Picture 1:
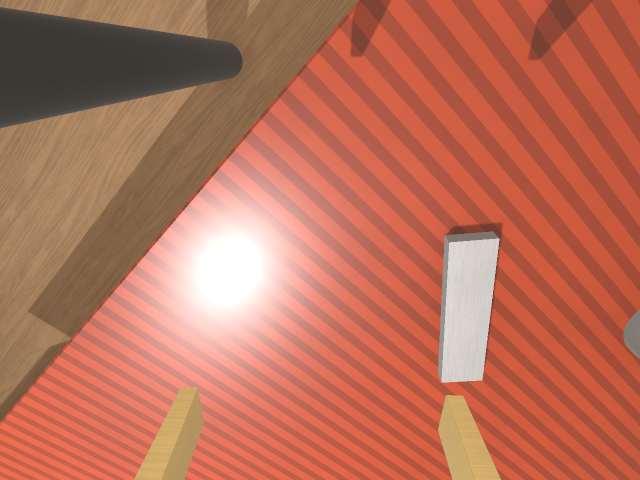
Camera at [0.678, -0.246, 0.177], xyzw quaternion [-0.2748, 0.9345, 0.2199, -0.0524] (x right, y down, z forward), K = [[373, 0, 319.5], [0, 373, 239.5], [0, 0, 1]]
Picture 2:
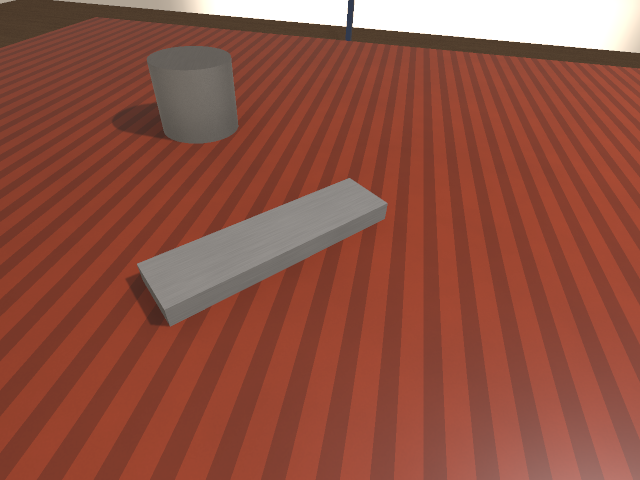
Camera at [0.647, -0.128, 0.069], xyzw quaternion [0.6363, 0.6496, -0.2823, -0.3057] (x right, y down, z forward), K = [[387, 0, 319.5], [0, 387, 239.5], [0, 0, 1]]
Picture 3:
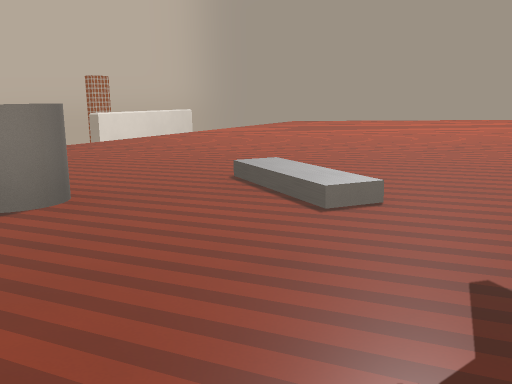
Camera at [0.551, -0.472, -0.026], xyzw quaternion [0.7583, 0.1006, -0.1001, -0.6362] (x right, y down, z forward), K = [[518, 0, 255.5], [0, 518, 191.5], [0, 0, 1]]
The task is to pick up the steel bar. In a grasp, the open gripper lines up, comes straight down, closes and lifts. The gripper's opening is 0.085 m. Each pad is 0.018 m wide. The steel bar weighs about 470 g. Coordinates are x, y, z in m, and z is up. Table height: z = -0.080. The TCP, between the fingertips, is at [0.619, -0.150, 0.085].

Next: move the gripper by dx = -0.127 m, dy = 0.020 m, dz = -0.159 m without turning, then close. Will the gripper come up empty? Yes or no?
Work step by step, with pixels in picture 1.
Open fingertips: [389, 319] and [492, 322]
Their height above the table: 0.006 m
Way in: clear.
The fingers overlap it by 0.006 m from their tips.
Width at the pads: 0.035 m
Once gripped, the pads press on it head-on.
Weight: about 470 g
Center of mass: [465, 313], 0.008 m horizontally from the middle of where it's gripped
The pads can hold that.
Answer: No
